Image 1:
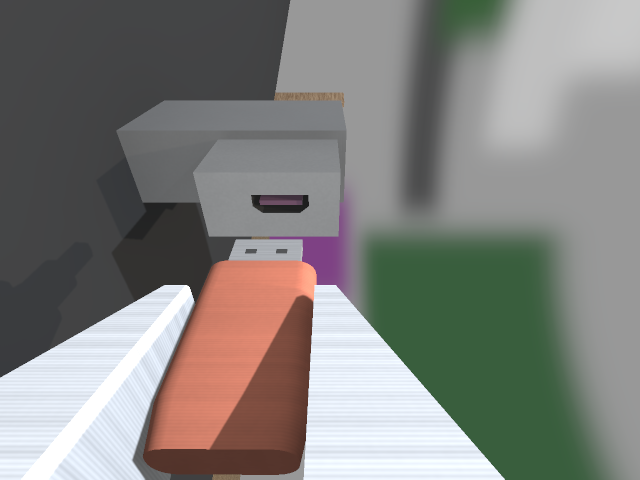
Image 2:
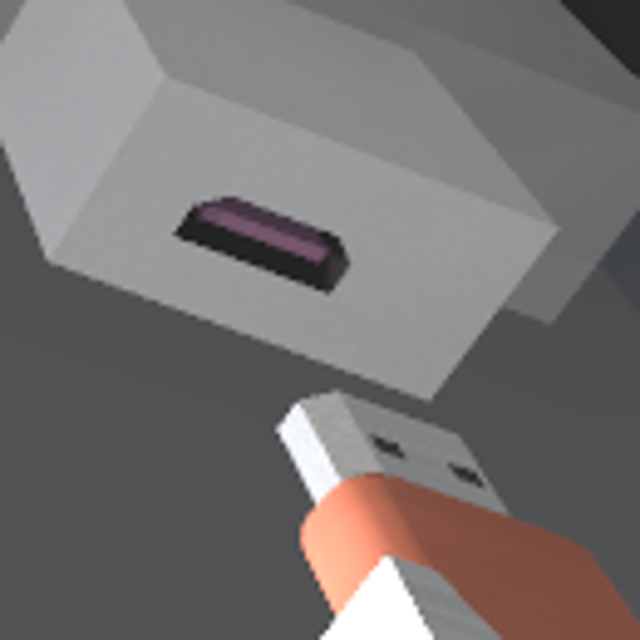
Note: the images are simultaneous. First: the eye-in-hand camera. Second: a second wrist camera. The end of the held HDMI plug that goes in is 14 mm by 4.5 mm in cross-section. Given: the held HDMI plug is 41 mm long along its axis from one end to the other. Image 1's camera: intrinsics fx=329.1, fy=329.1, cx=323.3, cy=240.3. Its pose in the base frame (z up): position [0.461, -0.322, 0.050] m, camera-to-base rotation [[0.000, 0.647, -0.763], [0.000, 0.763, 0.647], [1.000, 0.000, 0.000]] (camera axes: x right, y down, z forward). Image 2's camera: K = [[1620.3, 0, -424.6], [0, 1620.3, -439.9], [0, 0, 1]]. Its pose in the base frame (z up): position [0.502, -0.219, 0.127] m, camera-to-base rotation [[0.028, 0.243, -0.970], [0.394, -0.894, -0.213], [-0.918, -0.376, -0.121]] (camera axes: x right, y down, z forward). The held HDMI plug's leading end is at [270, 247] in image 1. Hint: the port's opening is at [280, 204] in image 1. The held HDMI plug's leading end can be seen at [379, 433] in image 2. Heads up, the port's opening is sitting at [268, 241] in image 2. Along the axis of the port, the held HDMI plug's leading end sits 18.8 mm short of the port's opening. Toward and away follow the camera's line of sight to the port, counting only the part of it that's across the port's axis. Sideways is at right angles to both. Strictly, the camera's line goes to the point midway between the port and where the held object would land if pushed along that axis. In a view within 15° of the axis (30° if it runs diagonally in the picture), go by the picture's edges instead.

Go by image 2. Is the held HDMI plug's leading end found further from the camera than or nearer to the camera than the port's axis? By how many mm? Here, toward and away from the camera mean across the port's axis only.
0.2 mm further

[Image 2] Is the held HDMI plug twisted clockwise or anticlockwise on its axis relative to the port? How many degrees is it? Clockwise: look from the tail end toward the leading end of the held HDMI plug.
0.0°

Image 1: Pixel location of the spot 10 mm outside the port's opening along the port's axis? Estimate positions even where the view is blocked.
[276, 225]

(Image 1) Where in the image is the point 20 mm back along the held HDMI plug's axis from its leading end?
[254, 320]

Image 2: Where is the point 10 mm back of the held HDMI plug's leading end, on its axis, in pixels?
[453, 561]

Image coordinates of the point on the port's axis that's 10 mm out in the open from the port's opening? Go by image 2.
[322, 335]

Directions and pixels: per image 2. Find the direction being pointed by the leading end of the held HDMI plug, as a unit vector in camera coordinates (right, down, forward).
[0.00, -0.31, 0.95]

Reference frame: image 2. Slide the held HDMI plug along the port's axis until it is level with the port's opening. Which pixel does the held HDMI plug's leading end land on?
[269, 243]

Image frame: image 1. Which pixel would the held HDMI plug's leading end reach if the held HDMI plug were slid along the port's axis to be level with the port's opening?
[279, 203]

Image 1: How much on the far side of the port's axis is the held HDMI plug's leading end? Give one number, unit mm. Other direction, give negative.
-0.1

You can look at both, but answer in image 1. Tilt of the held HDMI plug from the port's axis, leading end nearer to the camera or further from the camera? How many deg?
0.2° nearer
